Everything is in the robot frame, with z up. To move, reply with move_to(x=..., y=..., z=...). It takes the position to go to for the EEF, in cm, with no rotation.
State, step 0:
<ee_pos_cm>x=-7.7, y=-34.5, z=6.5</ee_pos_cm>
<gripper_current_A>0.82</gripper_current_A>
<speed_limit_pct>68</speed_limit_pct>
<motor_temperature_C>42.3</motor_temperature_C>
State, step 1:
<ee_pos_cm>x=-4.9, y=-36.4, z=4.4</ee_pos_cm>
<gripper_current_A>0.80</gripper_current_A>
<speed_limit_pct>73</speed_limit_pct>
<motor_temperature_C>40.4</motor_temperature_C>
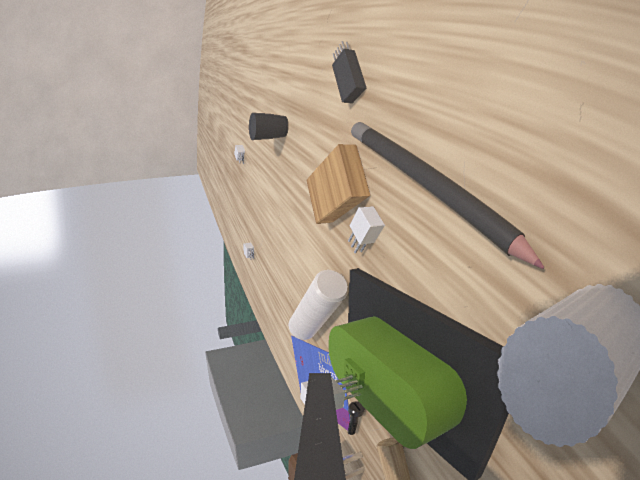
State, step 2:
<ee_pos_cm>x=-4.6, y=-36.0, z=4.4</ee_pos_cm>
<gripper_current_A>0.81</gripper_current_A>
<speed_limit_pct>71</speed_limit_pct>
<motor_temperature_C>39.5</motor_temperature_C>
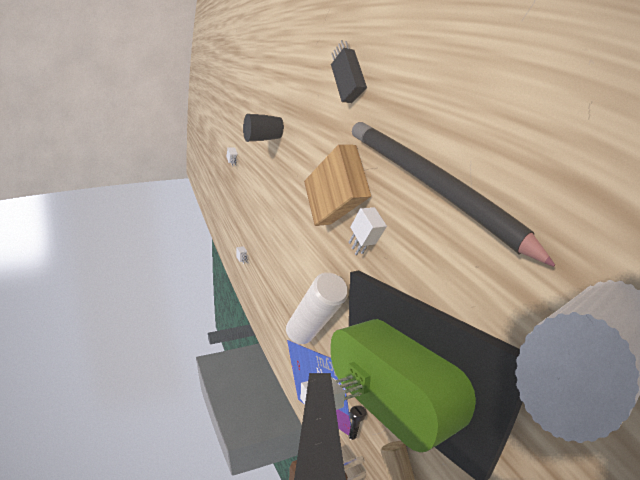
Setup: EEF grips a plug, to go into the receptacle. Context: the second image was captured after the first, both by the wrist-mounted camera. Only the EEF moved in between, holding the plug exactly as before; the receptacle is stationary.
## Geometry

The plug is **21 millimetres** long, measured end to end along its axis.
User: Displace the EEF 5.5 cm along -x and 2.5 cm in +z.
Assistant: move_to(x=-10.1, y=-36.0, z=6.9)
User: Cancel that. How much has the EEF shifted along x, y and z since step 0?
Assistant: x=3.1, y=-1.5, z=-2.1
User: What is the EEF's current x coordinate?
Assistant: -4.6
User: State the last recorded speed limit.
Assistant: 71%
